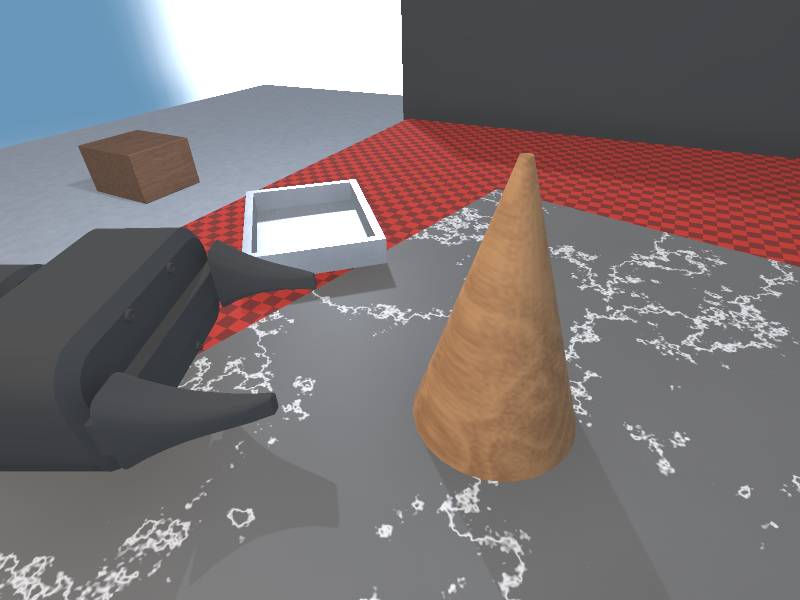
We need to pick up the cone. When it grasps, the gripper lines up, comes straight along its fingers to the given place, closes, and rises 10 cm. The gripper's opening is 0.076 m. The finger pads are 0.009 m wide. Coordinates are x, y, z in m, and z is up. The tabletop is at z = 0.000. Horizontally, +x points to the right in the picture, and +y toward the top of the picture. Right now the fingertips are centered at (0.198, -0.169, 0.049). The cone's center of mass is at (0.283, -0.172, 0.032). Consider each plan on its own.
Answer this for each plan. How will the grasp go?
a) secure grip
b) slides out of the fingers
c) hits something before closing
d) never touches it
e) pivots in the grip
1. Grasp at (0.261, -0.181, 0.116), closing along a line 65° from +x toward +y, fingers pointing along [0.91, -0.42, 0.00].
d
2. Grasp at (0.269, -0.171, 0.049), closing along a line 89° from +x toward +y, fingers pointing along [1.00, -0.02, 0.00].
b
